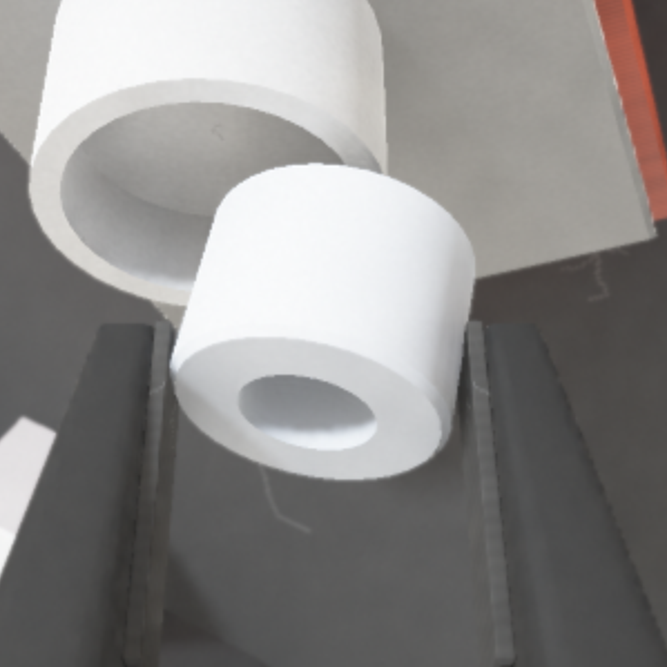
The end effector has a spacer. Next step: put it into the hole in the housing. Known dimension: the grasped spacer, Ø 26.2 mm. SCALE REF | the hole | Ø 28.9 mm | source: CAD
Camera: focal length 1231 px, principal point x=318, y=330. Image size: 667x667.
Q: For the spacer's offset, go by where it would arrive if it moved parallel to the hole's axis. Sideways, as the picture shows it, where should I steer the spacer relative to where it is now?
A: Further left
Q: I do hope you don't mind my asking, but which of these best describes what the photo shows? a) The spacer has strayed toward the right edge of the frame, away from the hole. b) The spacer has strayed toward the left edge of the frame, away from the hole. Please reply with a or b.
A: a
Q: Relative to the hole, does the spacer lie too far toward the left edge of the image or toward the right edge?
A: It lies too far toward the right edge.
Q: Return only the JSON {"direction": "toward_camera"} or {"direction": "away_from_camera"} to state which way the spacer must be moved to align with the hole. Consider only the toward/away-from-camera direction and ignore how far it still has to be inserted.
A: {"direction": "toward_camera"}
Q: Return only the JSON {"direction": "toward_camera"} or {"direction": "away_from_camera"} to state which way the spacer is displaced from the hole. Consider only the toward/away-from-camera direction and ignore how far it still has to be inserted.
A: {"direction": "away_from_camera"}
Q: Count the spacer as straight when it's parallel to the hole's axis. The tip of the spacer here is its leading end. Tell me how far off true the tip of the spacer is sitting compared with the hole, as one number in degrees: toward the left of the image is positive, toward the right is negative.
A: -11°
